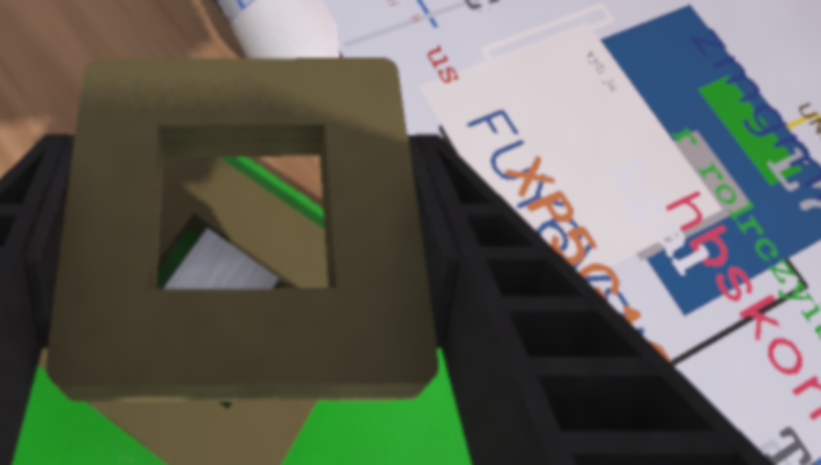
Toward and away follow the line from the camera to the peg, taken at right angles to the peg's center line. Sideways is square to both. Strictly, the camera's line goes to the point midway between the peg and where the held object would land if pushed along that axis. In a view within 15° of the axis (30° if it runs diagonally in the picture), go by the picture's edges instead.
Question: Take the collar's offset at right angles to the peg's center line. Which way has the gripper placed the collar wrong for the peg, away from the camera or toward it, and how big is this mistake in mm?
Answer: Away from the camera, 6.4 mm.

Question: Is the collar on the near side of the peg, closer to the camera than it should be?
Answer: No

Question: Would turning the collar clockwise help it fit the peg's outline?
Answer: Yes.

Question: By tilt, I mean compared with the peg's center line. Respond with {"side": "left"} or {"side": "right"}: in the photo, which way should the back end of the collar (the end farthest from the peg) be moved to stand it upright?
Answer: {"side": "right"}

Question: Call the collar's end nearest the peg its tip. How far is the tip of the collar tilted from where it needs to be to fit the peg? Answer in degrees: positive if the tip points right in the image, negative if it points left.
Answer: +9.8°
